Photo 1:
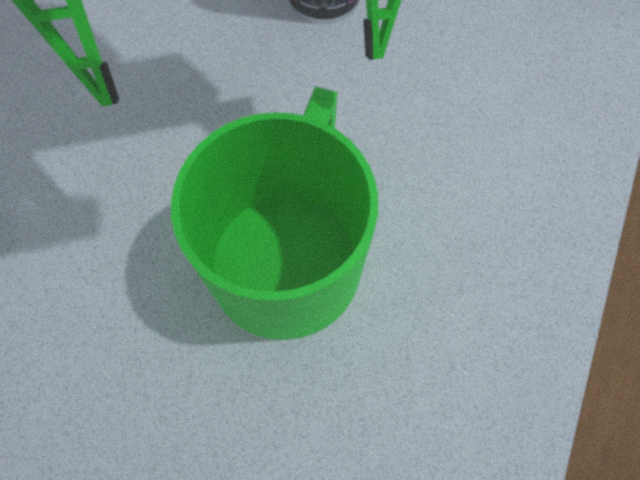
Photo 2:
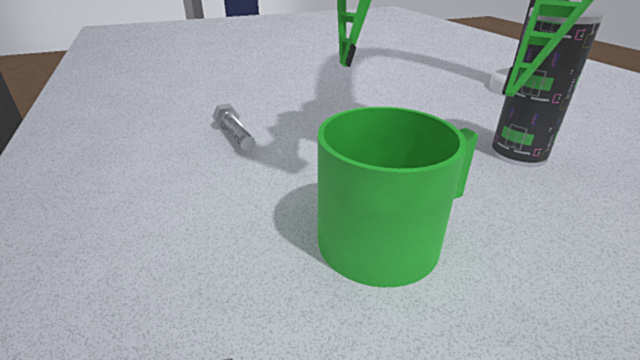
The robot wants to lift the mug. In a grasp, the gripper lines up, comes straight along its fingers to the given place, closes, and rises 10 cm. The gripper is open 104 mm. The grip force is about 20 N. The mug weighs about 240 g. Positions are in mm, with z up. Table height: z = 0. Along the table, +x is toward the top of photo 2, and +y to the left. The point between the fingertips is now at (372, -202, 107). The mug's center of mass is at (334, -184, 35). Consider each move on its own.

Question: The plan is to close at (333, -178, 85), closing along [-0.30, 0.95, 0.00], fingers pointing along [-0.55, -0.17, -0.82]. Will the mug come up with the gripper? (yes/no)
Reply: yes

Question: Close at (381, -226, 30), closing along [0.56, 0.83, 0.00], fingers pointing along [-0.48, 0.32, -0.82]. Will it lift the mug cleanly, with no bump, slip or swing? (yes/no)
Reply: no

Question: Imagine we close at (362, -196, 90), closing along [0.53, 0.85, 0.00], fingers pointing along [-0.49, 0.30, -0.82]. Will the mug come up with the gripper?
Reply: No.

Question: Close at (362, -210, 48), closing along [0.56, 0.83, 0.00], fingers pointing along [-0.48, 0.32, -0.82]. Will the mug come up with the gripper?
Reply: Yes.

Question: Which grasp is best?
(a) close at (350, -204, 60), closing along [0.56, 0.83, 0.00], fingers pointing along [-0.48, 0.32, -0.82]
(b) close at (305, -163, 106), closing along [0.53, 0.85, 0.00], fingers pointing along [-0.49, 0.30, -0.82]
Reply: (a)

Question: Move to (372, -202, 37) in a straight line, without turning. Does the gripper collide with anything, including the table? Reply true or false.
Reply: false

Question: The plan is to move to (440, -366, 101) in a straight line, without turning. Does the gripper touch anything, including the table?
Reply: Yes

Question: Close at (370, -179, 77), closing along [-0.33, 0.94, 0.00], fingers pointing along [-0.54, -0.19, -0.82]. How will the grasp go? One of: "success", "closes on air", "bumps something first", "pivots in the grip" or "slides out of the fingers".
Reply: slides out of the fingers

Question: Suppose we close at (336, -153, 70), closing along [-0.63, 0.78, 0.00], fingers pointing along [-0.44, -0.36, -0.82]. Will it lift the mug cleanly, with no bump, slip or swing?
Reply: No

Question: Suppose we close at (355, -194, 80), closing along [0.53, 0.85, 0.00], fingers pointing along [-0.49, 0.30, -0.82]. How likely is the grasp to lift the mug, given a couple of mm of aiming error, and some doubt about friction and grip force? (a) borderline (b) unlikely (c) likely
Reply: a
